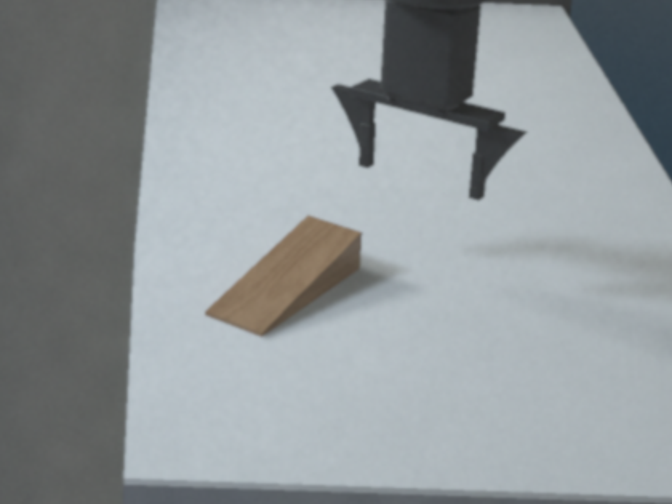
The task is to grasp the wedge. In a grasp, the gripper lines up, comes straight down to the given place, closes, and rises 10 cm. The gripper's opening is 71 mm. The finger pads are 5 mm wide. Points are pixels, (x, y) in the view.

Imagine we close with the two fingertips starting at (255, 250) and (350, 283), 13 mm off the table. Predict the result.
It's held firmly, and lifts cleanly.
